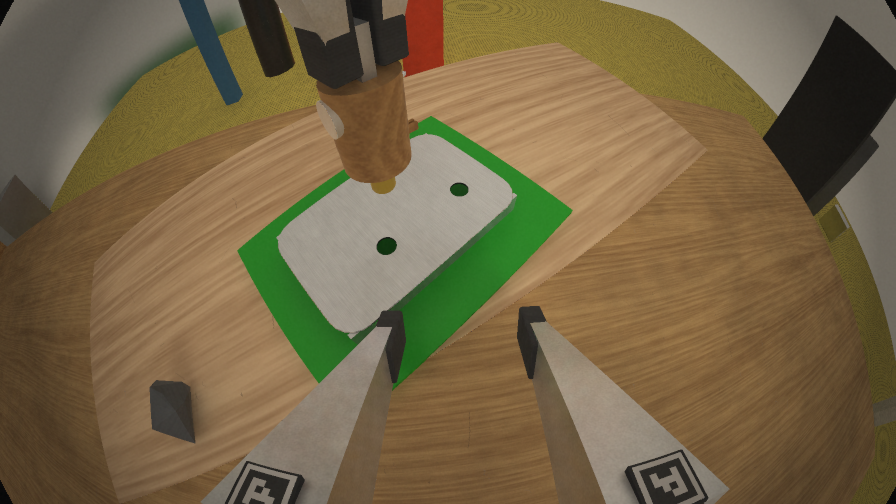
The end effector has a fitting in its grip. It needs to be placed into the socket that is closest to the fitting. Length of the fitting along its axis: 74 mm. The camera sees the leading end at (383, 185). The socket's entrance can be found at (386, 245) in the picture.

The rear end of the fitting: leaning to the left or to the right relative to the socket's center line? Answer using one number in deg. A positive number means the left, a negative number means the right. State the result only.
0

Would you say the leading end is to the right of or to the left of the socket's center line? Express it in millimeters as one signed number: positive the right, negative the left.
+7.1

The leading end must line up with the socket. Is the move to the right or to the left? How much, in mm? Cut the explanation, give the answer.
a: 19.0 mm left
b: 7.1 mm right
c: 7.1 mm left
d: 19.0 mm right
c

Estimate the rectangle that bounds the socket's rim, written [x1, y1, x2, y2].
[376, 237, 396, 255]

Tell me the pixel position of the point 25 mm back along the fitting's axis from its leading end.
(373, 142)

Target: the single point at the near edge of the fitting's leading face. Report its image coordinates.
(386, 193)

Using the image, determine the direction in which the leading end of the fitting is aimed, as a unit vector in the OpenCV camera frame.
[0.00, 0.50, 0.87]

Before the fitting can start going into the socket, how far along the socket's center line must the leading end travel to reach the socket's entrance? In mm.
47.9 mm

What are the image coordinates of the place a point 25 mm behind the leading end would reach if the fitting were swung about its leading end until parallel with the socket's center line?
(373, 142)

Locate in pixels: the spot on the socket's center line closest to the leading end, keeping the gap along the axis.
(368, 190)

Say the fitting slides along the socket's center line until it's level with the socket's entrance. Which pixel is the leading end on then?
(398, 241)

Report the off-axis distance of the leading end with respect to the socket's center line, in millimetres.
7.1
